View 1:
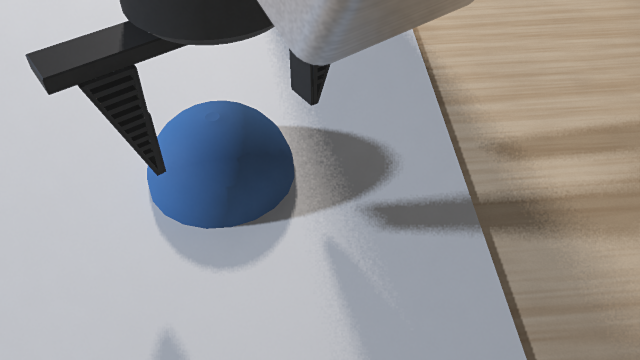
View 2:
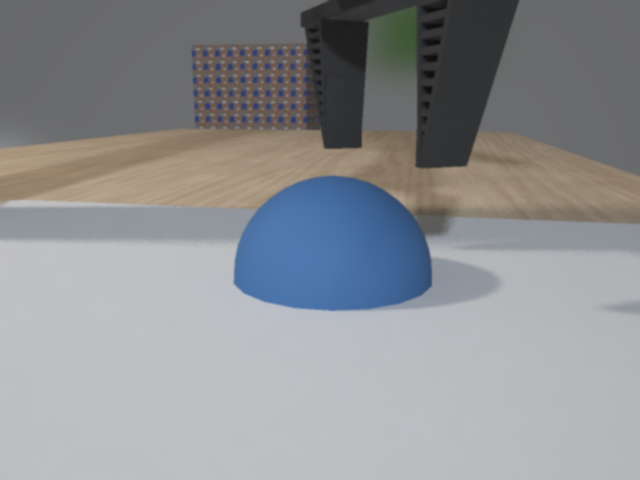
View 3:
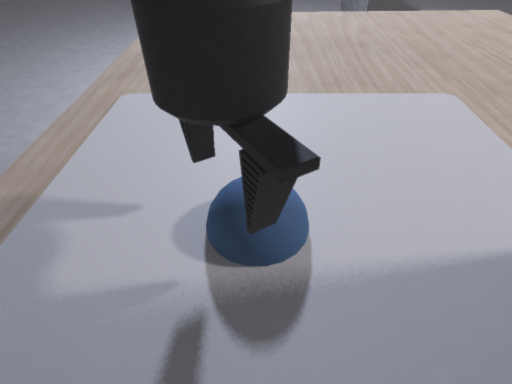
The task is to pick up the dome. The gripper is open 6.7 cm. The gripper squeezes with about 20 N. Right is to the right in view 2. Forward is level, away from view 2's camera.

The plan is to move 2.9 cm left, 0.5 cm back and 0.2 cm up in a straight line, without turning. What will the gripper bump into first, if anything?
Nothing
